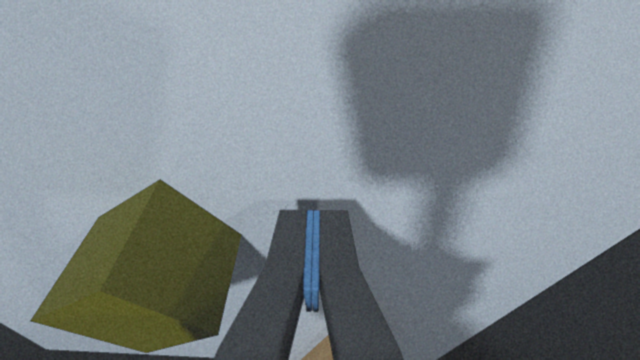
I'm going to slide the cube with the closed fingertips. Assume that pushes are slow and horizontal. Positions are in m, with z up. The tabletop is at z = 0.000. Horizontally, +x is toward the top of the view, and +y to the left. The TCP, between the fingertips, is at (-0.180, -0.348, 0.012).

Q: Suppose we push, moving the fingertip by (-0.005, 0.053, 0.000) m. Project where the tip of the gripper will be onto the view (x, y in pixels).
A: (160, 230)

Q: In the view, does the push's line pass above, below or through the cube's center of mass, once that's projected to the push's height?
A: Above it

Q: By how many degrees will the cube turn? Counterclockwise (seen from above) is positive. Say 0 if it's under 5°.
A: 34

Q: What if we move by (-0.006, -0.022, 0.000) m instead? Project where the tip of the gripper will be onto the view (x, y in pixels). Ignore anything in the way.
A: (377, 234)

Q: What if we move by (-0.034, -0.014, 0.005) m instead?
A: (350, 285)

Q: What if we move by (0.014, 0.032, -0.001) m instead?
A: (207, 192)

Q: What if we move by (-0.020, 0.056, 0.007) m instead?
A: (159, 270)
